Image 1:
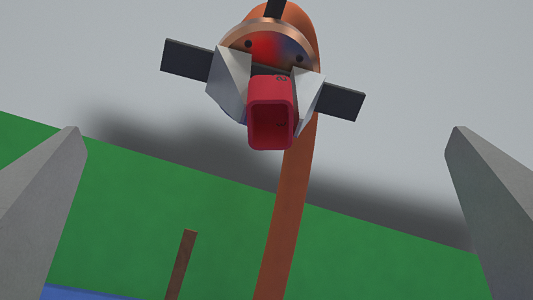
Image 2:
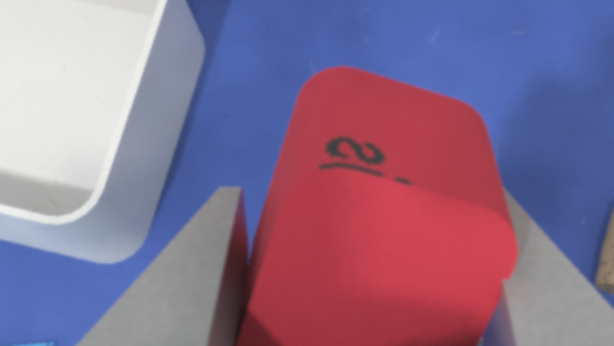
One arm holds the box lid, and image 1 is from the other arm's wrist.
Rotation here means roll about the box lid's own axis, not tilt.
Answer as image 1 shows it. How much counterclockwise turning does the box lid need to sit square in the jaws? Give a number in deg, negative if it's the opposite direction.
-18
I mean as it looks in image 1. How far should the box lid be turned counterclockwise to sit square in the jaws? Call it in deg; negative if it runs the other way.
-18
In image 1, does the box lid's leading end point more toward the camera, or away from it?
Toward
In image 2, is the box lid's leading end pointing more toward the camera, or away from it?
Away
